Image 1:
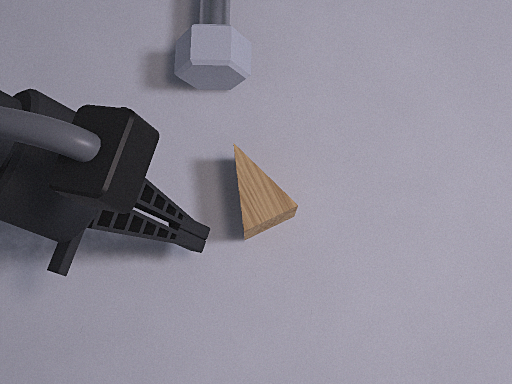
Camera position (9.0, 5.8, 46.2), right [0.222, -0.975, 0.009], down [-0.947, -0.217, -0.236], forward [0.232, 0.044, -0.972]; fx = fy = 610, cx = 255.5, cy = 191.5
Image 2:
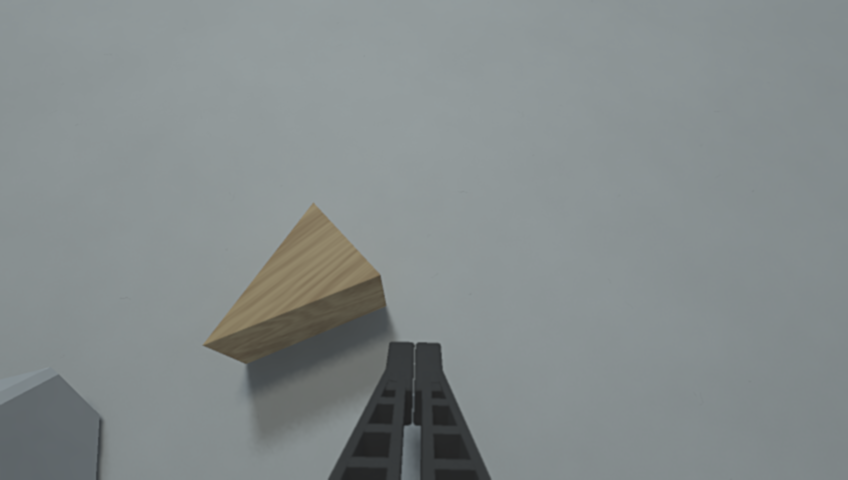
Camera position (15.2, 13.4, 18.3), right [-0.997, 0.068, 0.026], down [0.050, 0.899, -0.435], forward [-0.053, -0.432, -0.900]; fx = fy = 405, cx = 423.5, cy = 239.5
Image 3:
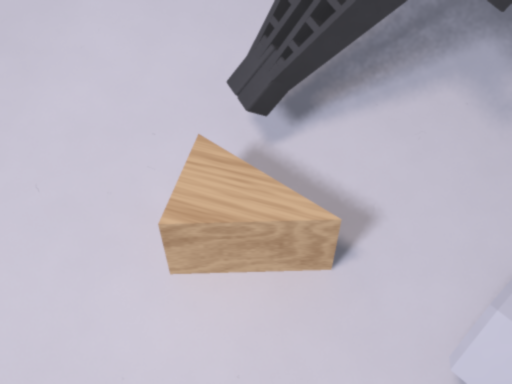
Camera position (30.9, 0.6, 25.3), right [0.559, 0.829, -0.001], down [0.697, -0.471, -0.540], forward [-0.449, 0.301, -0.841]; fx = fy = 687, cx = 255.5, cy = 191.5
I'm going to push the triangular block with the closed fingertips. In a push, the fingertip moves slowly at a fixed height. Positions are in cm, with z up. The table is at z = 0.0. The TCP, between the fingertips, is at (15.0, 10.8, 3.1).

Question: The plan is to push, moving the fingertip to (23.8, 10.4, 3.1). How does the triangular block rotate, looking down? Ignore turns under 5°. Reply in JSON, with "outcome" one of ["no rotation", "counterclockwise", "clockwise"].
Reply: {"outcome": "no rotation"}
